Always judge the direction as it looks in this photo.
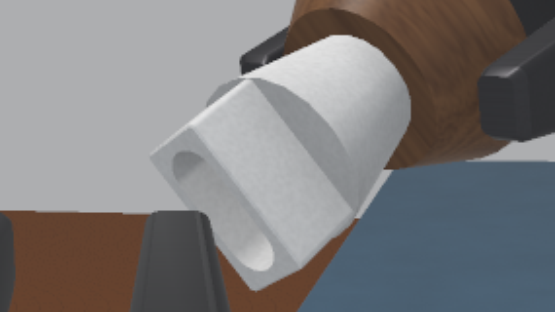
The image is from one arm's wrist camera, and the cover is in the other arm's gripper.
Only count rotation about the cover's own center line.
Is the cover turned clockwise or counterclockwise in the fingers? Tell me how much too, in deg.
30° counterclockwise

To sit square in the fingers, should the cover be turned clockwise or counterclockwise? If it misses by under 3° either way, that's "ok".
clockwise
